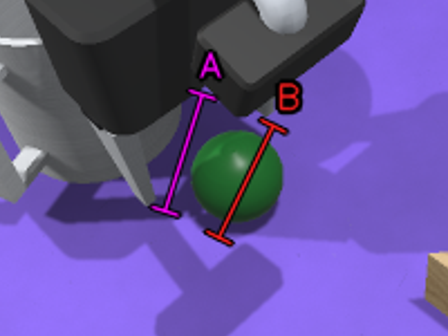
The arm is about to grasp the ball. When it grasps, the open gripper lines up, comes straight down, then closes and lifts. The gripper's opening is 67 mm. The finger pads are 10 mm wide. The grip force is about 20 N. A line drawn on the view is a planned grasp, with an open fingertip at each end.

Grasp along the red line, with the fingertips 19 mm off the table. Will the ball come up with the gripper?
Yes
